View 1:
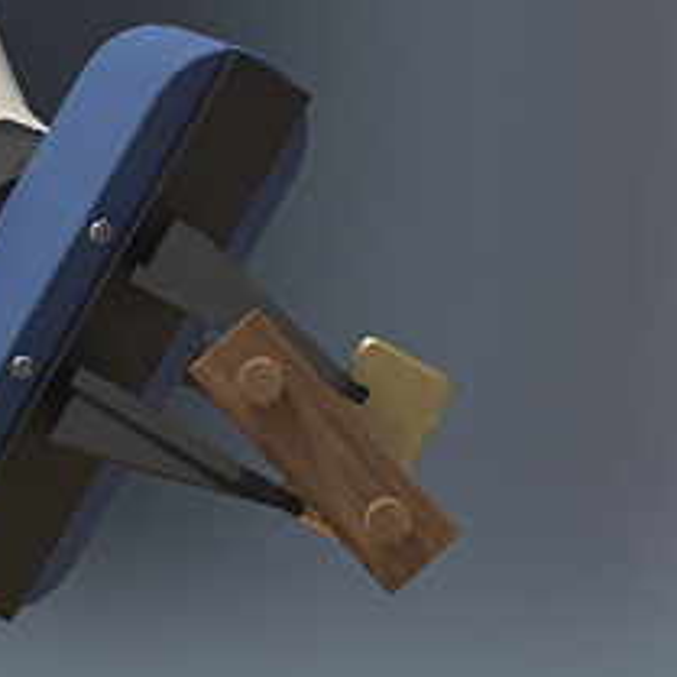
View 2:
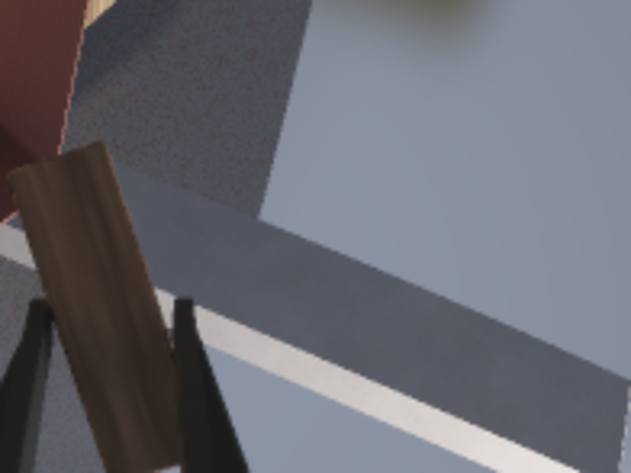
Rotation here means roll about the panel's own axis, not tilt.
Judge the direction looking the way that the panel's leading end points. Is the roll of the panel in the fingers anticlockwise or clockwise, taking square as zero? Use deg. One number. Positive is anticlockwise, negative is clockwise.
18

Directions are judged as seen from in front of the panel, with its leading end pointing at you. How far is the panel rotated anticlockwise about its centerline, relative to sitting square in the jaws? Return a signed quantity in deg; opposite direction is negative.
-18

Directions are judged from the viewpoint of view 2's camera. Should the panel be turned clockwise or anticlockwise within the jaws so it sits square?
clockwise
